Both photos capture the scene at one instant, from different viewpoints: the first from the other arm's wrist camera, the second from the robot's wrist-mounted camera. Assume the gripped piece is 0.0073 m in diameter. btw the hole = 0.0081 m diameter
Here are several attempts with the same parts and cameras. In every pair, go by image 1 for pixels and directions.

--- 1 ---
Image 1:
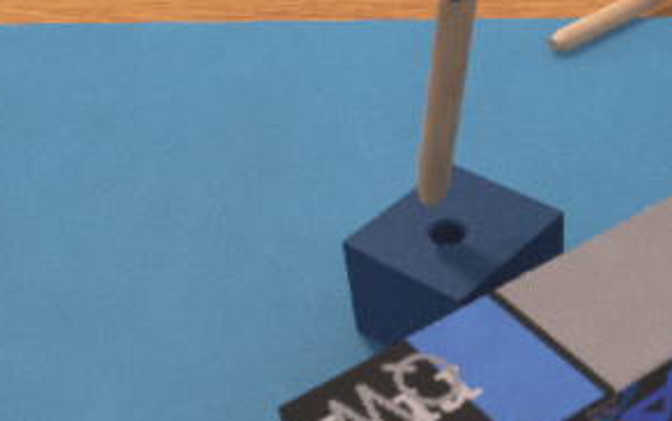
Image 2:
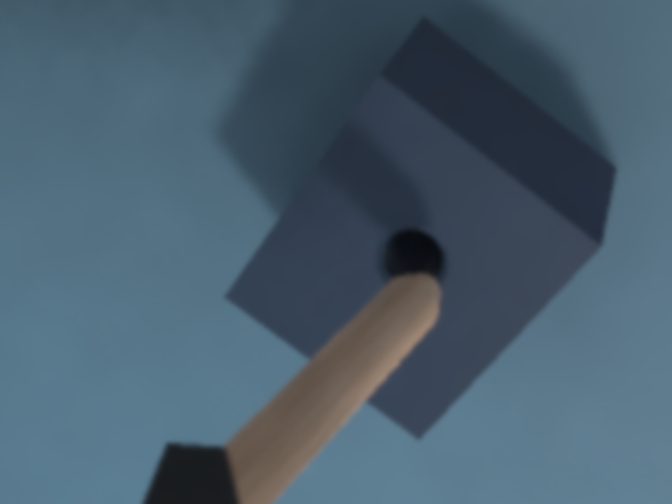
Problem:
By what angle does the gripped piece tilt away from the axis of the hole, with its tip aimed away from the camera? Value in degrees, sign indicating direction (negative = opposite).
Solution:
+3
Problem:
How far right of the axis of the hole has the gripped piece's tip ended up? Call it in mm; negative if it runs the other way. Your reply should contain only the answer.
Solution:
-3.2
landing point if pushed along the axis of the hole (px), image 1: (433, 232)
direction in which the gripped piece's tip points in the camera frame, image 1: [-0.14, 0.68, 0.72]

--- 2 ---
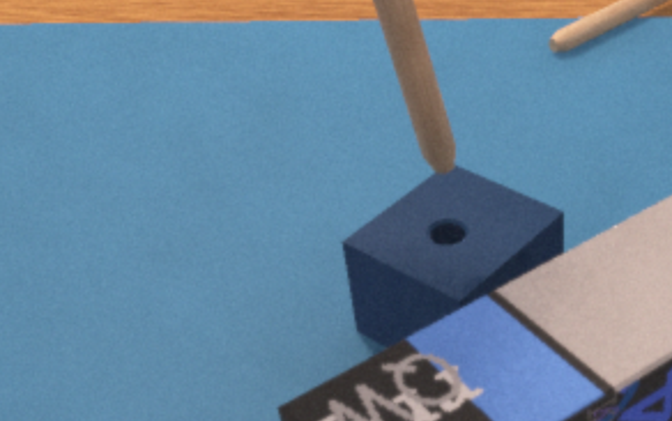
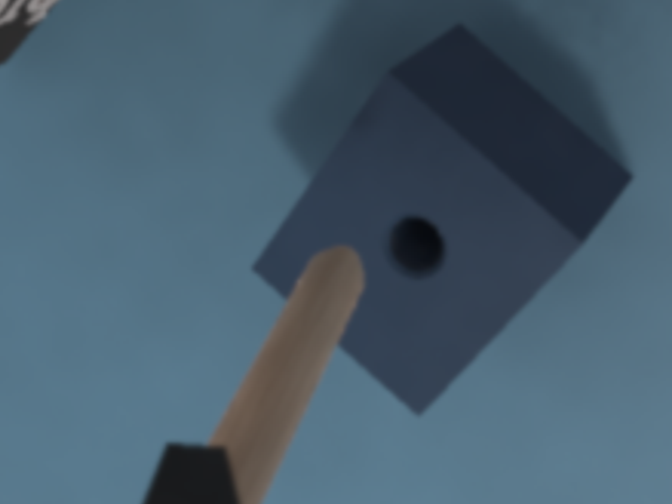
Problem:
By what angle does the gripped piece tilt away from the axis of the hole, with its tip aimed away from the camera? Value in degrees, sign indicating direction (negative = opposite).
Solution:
-4
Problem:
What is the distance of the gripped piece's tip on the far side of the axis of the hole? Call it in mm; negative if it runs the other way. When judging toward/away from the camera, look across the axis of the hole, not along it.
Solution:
-6.0
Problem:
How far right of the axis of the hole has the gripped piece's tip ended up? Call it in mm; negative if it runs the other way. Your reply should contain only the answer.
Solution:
+0.4
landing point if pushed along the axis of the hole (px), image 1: (450, 248)
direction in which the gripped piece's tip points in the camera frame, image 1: [0.23, 0.73, 0.64]

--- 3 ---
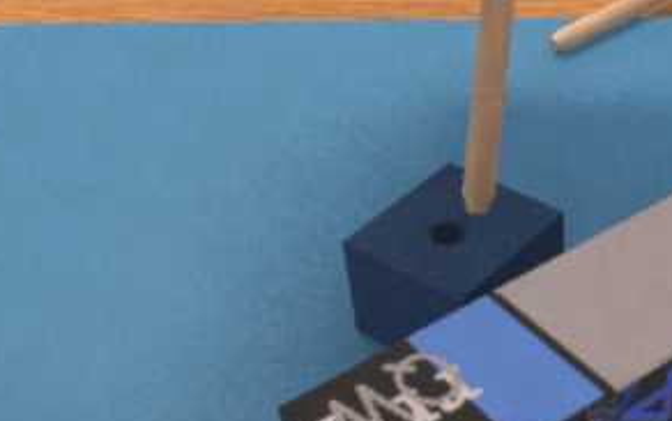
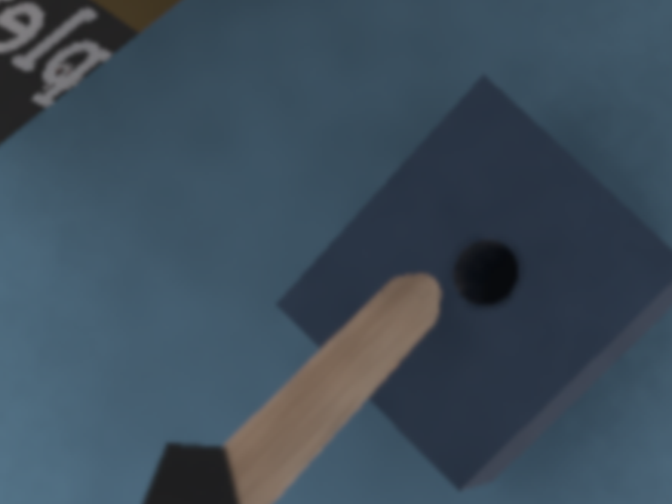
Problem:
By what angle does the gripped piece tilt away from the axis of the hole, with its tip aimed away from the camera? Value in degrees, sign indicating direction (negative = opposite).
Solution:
-29
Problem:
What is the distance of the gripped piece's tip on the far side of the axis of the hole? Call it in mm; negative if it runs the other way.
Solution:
+2.7
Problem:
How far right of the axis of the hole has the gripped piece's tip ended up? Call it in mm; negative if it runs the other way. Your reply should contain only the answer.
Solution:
+6.9
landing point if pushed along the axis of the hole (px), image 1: (477, 222)
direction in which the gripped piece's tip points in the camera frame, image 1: [-0.10, 0.96, 0.27]

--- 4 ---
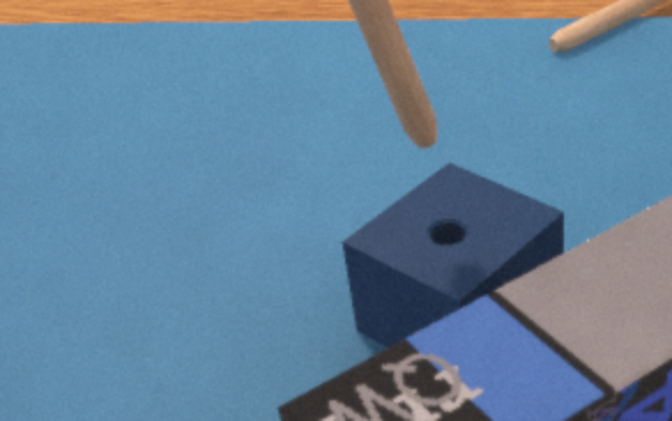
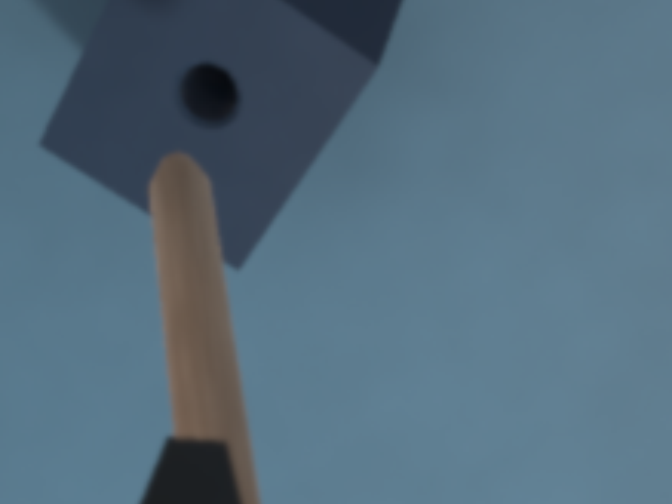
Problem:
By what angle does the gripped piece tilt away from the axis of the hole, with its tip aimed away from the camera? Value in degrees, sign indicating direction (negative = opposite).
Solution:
-12
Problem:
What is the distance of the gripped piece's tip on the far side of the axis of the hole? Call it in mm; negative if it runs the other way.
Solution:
-0.9
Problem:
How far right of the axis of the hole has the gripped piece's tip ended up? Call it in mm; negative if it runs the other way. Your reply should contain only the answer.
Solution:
-2.7
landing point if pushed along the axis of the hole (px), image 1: (435, 235)
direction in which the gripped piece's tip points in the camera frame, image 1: [0.34, 0.78, 0.53]

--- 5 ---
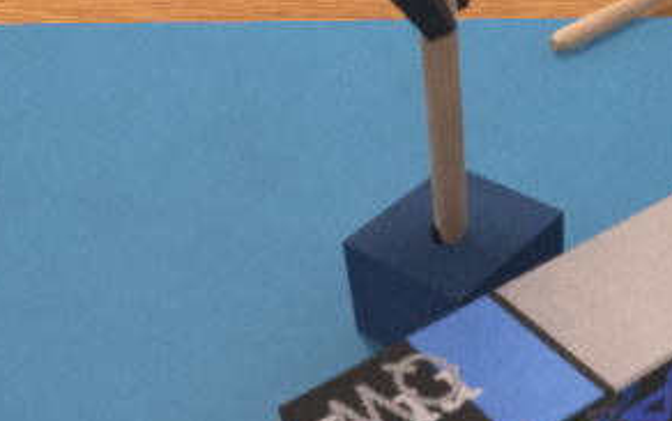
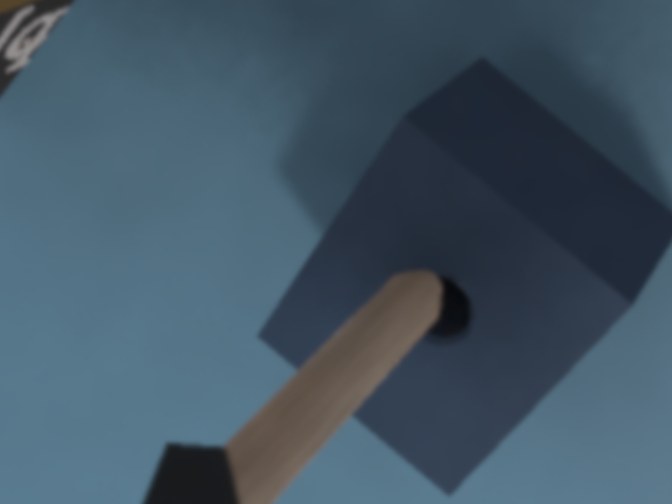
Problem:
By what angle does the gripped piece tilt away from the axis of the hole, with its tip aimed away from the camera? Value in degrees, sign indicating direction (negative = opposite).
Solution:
0
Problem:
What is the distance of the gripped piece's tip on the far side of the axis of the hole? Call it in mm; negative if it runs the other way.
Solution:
-3.3
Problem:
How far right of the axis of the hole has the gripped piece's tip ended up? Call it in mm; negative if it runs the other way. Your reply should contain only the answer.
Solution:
+1.1
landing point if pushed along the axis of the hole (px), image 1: (453, 240)
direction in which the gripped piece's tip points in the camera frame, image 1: [0.03, 0.72, 0.69]

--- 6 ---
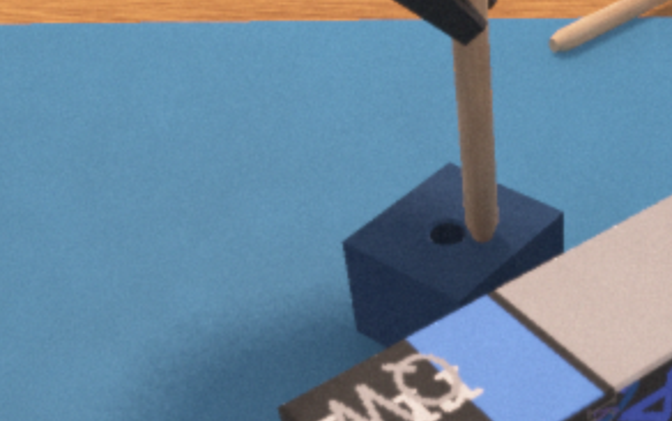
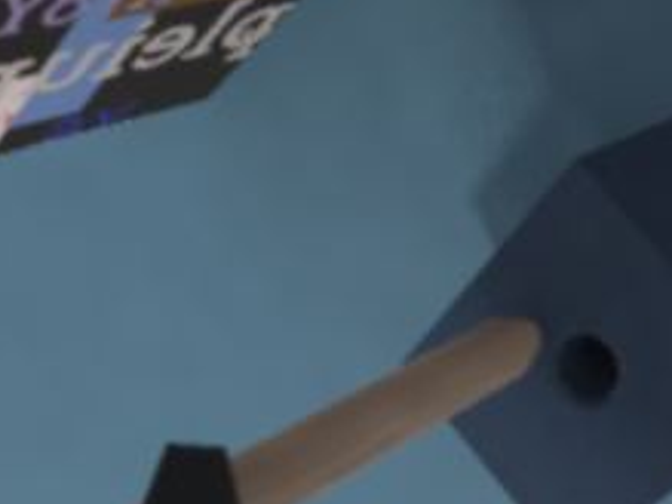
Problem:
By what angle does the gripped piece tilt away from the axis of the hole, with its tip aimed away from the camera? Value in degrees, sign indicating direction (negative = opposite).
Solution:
0
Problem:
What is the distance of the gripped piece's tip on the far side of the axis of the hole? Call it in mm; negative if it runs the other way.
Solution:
-2.6
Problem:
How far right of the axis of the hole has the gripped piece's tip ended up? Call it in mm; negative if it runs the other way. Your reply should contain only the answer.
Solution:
+7.9
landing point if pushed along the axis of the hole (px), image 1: (482, 236)
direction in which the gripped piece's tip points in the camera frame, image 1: [0.05, 0.71, 0.70]
